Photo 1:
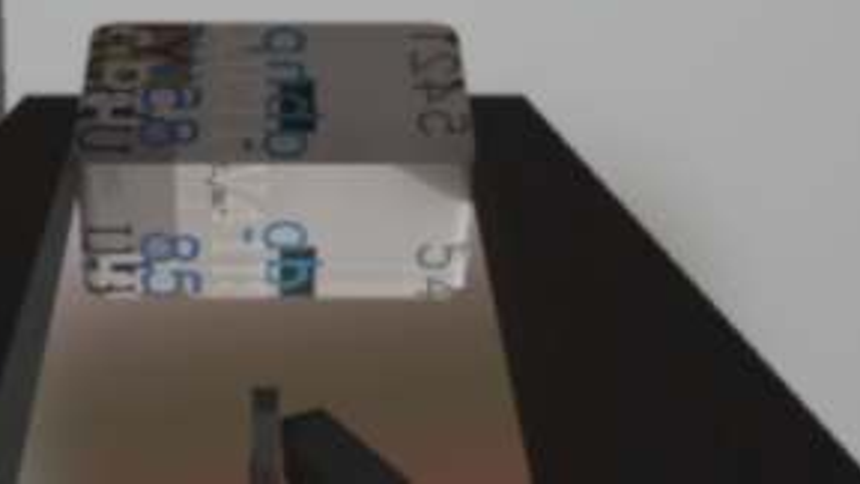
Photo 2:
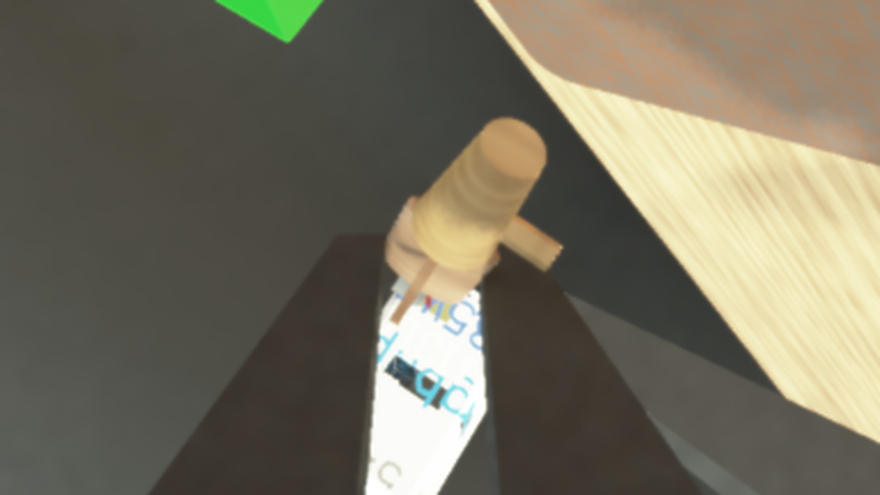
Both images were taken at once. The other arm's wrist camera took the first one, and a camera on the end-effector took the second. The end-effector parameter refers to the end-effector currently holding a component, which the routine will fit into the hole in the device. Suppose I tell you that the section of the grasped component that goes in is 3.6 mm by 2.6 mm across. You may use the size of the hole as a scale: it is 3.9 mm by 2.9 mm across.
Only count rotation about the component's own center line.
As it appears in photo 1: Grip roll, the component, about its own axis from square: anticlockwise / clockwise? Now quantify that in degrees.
Anticlockwise, 31.4 degrees
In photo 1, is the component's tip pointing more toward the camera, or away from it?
Toward
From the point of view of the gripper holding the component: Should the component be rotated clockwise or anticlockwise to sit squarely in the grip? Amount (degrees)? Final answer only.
Anticlockwise, 31.4 degrees
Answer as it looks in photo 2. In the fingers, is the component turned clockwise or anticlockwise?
Clockwise
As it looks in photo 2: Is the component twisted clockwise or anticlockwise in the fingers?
Clockwise
